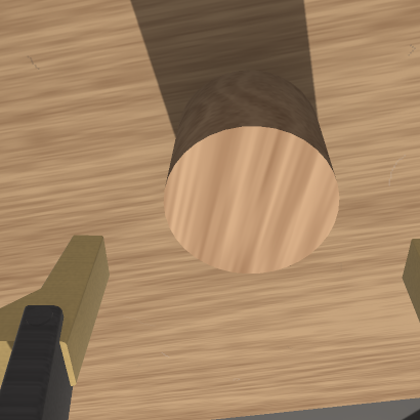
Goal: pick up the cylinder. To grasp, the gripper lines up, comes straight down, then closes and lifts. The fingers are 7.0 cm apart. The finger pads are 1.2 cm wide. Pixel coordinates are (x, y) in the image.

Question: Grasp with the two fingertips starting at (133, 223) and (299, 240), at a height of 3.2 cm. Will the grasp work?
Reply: No
